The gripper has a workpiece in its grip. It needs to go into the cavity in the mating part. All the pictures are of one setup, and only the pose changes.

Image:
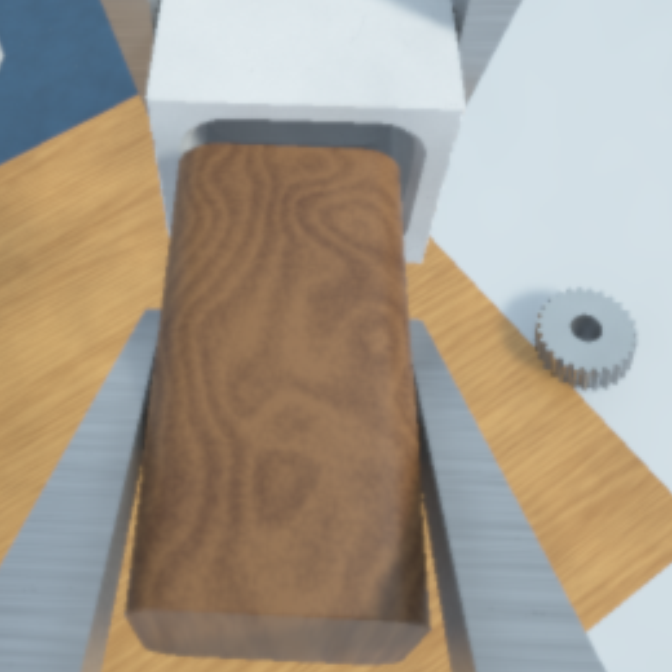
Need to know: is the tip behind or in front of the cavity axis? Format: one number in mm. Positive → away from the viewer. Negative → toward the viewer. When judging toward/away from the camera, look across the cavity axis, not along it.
0.2
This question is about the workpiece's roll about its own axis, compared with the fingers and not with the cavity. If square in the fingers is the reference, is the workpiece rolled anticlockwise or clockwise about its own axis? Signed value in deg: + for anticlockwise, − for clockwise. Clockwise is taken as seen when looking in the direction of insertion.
0.0
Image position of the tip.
[286, 205]
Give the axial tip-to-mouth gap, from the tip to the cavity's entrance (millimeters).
3.8 mm

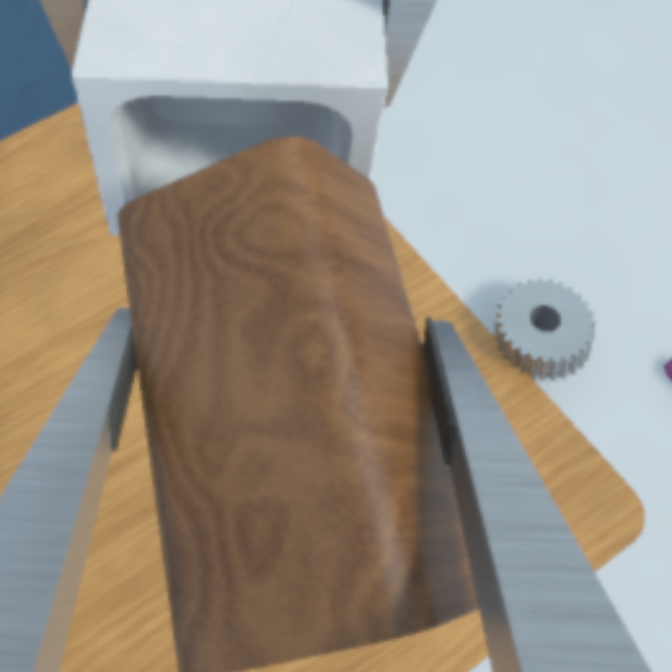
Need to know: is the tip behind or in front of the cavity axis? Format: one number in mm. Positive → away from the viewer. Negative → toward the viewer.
-2.9
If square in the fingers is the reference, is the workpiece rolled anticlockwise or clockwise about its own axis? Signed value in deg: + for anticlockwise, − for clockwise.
29.6
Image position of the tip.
[250, 200]
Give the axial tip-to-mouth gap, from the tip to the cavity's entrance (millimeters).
9.3 mm

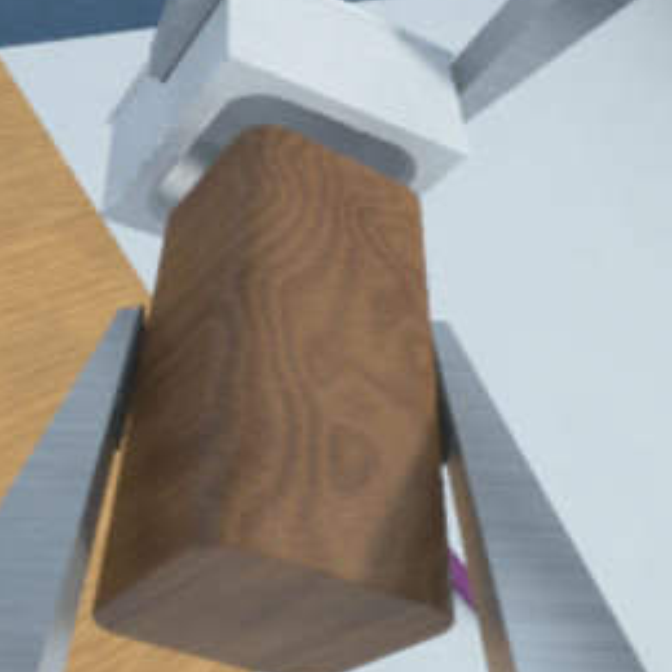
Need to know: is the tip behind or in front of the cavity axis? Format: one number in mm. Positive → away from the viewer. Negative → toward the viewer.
-1.6
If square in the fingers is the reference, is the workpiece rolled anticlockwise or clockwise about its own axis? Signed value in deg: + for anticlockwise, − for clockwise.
-30.3
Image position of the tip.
[291, 215]
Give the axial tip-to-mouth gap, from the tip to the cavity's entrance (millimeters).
9.0 mm

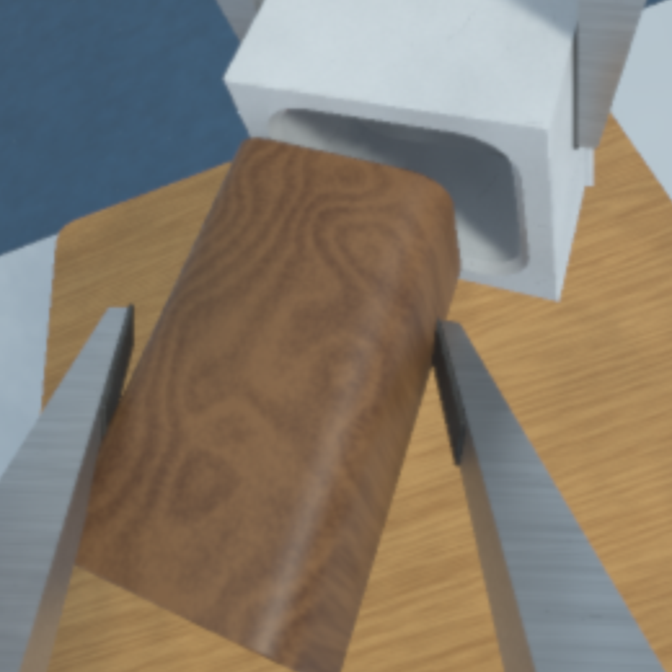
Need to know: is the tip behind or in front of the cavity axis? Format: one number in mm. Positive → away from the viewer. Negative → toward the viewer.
8.3
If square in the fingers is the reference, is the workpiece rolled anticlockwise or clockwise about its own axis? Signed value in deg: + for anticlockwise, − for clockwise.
14.8
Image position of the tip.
[353, 208]
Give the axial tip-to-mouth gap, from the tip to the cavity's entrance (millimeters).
2.1 mm

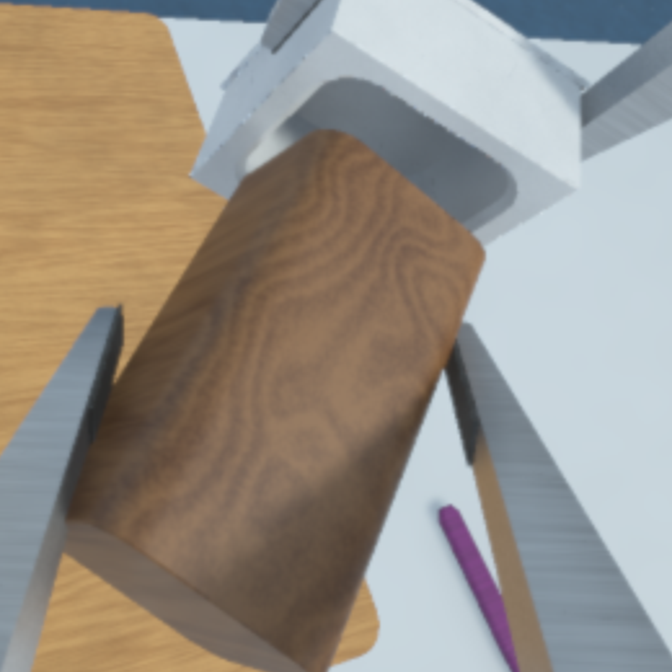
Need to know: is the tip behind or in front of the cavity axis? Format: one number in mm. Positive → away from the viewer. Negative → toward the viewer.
2.7
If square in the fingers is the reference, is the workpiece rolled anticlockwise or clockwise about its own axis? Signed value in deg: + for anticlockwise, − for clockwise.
-30.9
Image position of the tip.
[356, 218]
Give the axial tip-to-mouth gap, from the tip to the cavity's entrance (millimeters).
8.2 mm

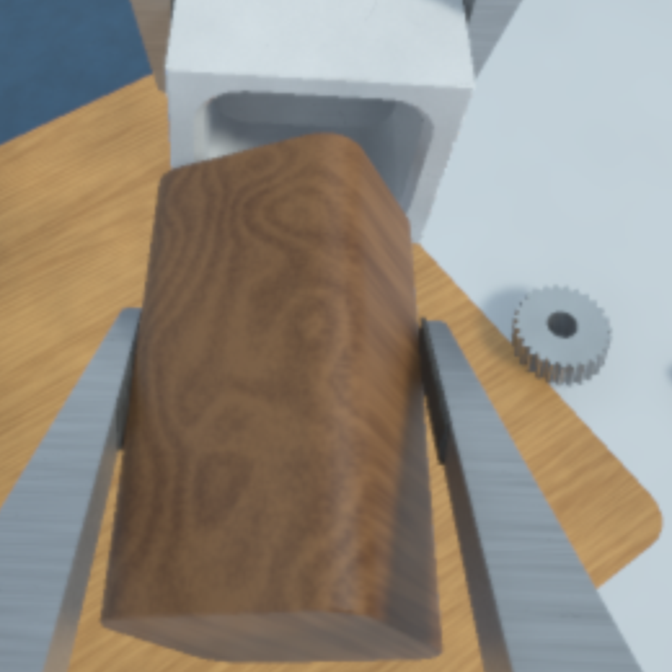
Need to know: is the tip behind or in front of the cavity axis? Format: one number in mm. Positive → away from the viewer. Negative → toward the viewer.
-0.2
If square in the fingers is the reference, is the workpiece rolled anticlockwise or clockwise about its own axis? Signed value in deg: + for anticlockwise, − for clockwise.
26.3
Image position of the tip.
[287, 205]
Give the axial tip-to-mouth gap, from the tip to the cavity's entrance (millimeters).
10.5 mm

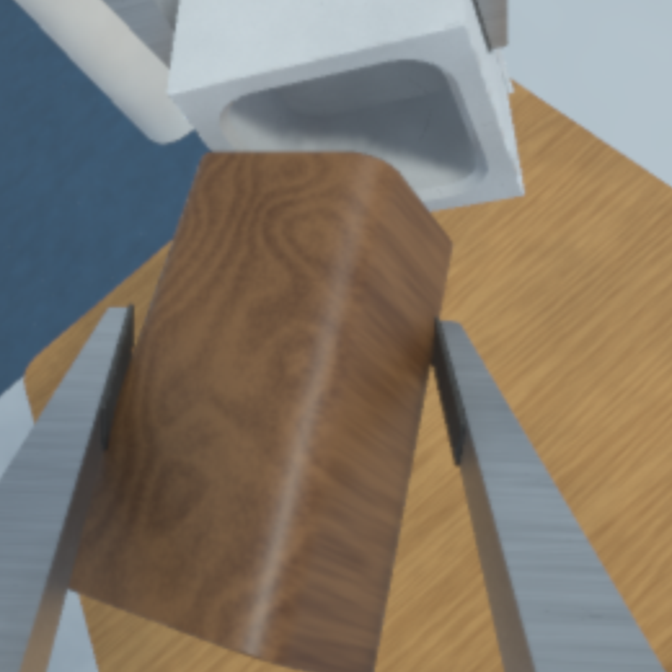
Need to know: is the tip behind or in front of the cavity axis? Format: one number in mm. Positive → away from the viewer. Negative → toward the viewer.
2.3
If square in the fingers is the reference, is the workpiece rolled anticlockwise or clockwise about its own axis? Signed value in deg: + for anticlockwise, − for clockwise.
29.5
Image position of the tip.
[327, 203]
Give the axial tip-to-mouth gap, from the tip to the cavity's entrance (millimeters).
12.5 mm

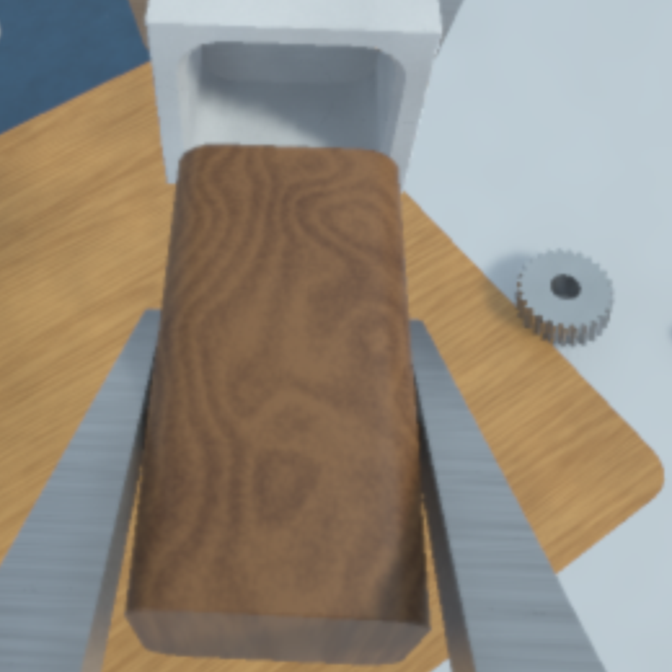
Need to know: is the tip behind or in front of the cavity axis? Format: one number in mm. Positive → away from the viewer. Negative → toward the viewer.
0.0
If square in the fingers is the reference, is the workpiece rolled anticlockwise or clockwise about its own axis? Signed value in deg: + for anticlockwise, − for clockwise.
0.0
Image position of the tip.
[286, 205]
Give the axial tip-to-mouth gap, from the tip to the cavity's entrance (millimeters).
24.3 mm
